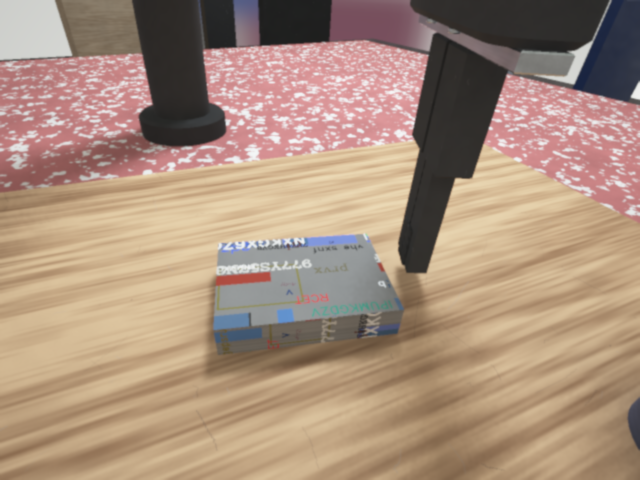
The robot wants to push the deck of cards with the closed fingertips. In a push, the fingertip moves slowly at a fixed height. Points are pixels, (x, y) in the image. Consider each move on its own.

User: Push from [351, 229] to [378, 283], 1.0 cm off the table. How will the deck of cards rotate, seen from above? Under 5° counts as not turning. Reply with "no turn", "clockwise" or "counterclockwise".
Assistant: clockwise

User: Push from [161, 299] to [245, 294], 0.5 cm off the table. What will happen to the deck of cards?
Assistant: It slides along with almost no turn.

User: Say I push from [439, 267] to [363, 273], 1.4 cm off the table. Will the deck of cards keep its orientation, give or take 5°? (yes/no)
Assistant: yes

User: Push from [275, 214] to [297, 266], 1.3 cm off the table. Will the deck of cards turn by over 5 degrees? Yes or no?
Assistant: No
